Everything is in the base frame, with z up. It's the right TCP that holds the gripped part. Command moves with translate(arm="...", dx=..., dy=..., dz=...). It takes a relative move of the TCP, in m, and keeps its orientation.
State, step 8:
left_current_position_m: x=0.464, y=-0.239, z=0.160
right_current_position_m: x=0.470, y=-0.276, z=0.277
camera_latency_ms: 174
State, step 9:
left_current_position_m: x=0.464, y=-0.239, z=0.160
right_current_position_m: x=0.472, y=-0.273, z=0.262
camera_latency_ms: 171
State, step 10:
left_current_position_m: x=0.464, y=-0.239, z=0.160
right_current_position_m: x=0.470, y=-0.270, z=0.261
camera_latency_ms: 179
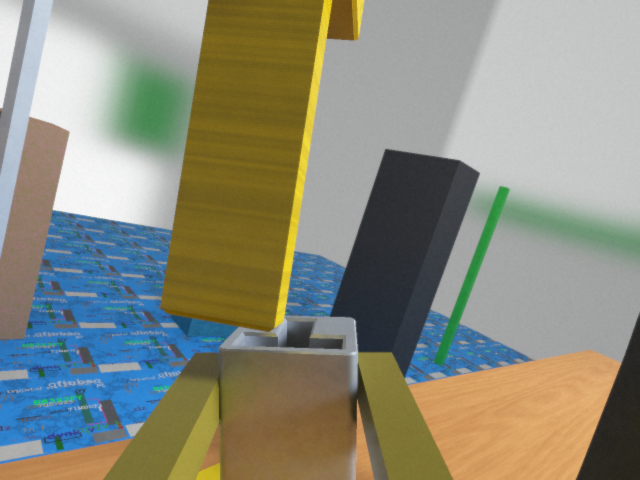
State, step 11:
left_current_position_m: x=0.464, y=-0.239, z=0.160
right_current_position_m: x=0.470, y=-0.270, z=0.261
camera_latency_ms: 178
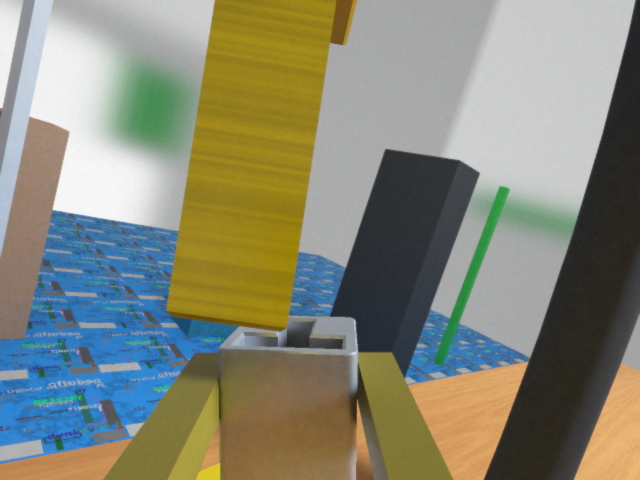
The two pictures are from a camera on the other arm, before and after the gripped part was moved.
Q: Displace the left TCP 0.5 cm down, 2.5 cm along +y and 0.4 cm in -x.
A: translate(arm="left", dx=-0.004, dy=0.025, dz=-0.005)
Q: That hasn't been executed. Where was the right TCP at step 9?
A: x=0.472, y=-0.273, z=0.262
